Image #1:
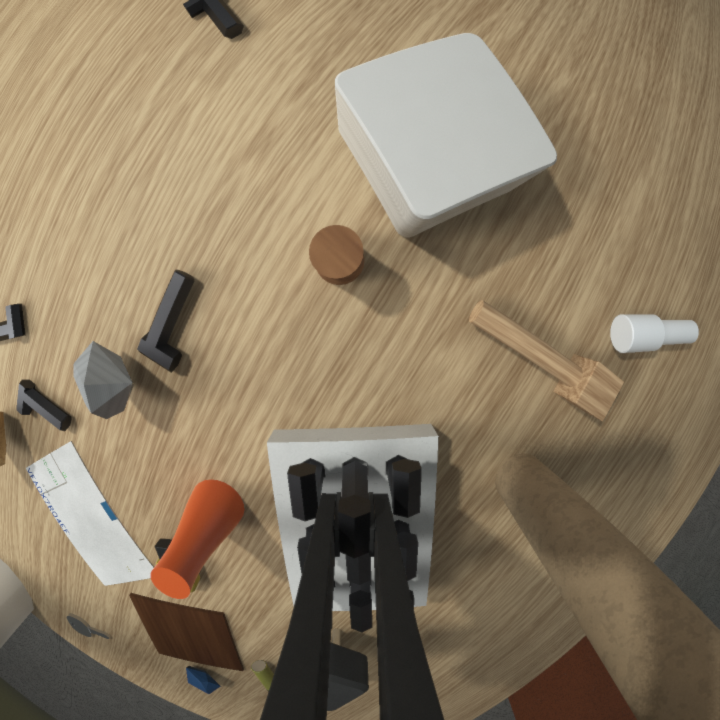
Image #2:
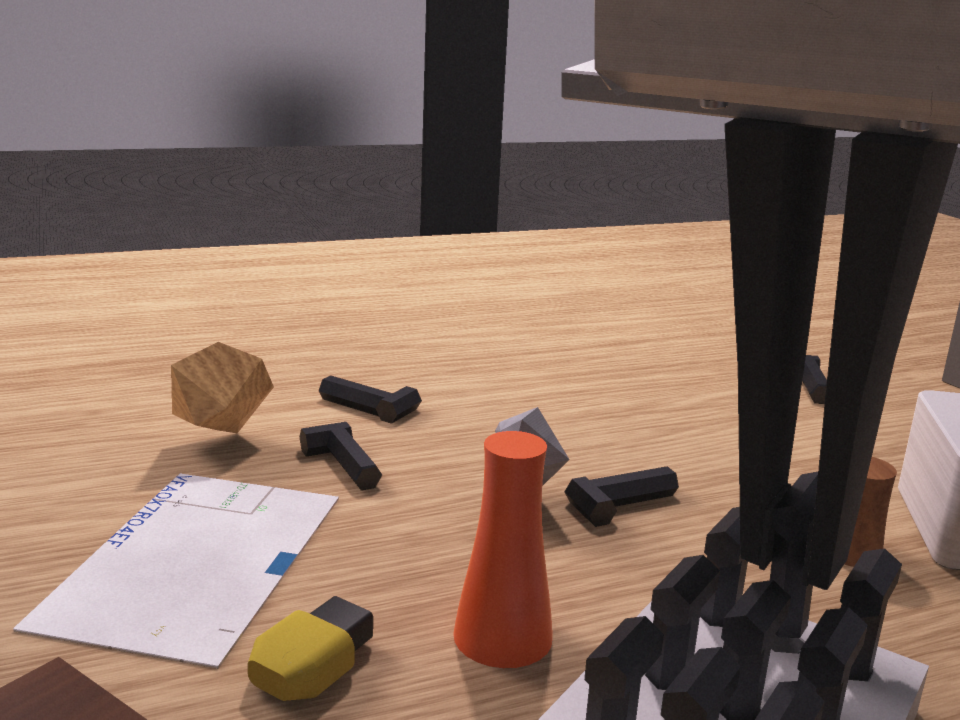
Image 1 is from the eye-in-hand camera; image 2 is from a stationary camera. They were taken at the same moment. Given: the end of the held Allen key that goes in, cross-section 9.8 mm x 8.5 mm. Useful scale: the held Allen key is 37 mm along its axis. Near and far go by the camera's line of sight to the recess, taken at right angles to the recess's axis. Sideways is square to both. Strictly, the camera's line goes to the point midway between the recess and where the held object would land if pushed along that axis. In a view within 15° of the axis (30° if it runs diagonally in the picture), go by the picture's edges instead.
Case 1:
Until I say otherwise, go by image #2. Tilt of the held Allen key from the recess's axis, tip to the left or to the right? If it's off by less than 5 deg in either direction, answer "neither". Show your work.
Tip at (786, 626)
30 mm back along its center line: (798, 522)
If it were straight, that would be at (806, 515)
The difference has a component of 6.8 px to the left
At about 4.74 px/mm, that's 6.8 / 4.74 = 1.4 mm
Its back end leans asin(1.4 / 30) = 3° that way, so its tip points to the right
Final answer: neither
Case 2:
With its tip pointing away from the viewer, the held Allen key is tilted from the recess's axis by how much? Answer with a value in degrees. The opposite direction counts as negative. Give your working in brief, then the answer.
If it were straight, the held Allen key would be seen about 57° from end-on
It's seen about 50° from end-on
Its back end leans 57 - 50 = 7° toward the viewer, so its tip points away from the viewer
Final answer: +7
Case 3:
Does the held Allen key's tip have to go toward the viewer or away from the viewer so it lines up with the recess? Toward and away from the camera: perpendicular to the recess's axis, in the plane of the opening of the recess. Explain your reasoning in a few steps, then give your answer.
Image #2: tip at (786, 626), recess at (782, 640)
Image #1: tip at (355, 471), recess at (355, 469)
Let g be the gap along the axis, d the offset away from image #2's camera, and s the offset to the right in image #2
s ≈ 0.3 mm
In image #2 it looks 3.2 mm out along the axis: 0.83 g + 0.56 d = 3.2
In image #1 it looks 0.4 mm out along the axis: 0.46 g - 0.86 d - 0.22 s = 0.4
Solving: g = 3.1 mm, d = 1.1 mm
Final answer: Toward
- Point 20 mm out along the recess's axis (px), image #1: (355, 498)
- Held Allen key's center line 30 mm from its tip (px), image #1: (354, 529)
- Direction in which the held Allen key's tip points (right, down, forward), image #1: [0.00, -0.29, 0.96]
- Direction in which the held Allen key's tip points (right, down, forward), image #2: [0.04, 0.89, 0.45]
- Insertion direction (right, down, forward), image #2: [-0.05, 0.93, 0.36]
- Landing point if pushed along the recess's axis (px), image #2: (784, 637)
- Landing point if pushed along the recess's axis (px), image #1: (355, 467)
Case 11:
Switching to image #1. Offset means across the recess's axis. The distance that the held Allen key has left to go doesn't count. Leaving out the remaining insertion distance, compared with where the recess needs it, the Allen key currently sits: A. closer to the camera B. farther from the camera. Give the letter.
A
